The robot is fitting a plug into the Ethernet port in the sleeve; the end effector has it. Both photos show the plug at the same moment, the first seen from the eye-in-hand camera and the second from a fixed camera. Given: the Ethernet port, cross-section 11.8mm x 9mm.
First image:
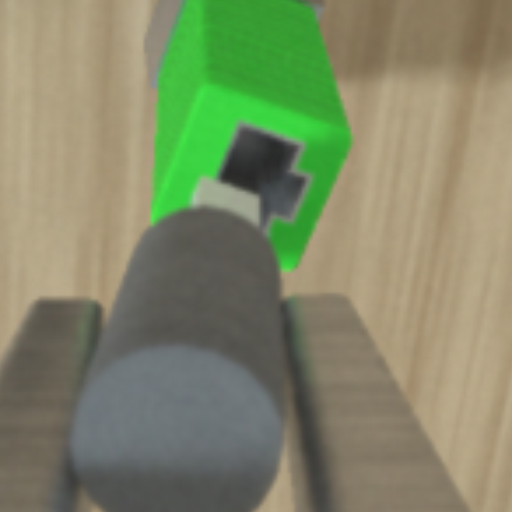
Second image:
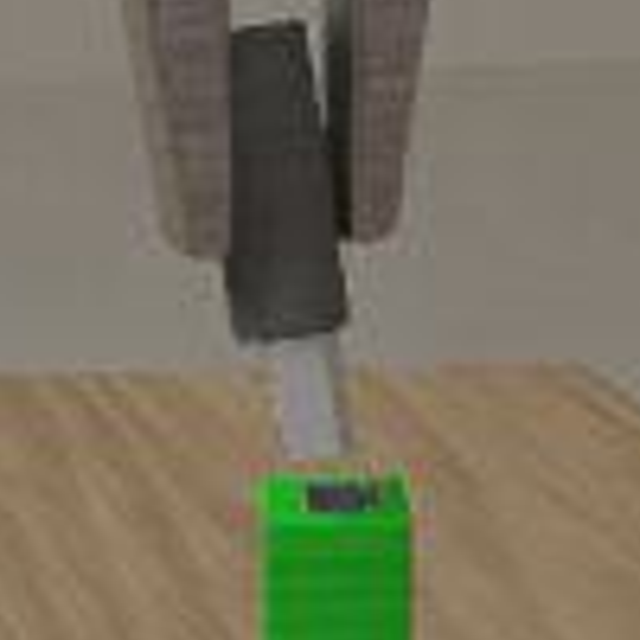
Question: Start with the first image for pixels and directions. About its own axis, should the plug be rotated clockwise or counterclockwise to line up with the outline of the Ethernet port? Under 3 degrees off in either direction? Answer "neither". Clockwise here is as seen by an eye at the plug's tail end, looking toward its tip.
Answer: neither
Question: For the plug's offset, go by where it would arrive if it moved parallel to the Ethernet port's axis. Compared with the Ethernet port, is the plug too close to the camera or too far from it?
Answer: Too far
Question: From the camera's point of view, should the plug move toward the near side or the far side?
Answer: Toward the near side.
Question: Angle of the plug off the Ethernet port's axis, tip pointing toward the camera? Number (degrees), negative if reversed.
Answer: -12
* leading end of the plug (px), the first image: (211, 235)
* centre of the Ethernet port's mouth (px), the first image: (251, 182)
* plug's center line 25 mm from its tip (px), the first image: (199, 312)
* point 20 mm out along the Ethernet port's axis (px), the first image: (260, 269)
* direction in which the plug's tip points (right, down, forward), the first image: [-0.03, -0.24, 0.97]
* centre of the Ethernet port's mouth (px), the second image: (334, 497)
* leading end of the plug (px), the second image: (310, 454)
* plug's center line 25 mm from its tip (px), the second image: (280, 251)
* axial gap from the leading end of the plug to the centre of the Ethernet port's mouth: 6.8 mm
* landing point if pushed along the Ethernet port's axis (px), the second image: (311, 508)
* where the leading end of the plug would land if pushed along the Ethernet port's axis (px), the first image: (210, 207)
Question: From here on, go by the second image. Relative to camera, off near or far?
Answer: Near
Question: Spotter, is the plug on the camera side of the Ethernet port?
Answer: Yes
